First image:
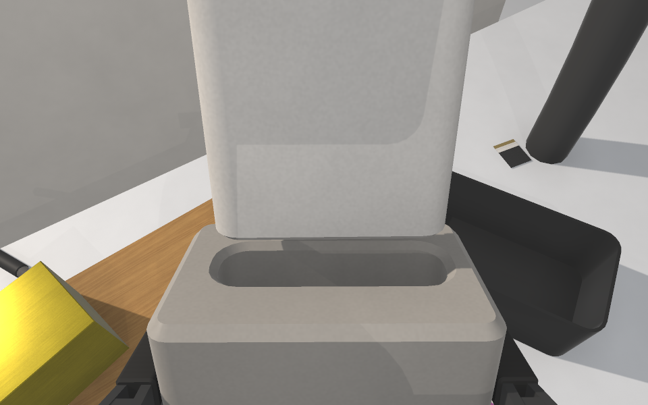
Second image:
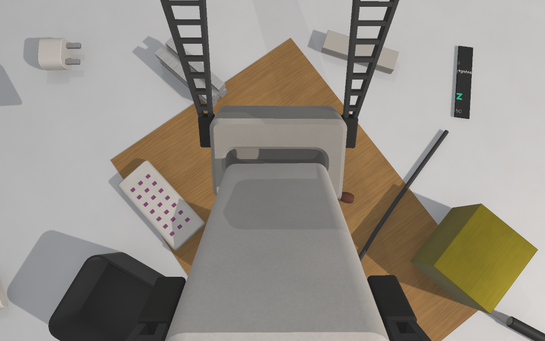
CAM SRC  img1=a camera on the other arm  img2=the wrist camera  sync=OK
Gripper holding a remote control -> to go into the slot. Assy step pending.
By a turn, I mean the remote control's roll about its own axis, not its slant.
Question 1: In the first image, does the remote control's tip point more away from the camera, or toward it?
away
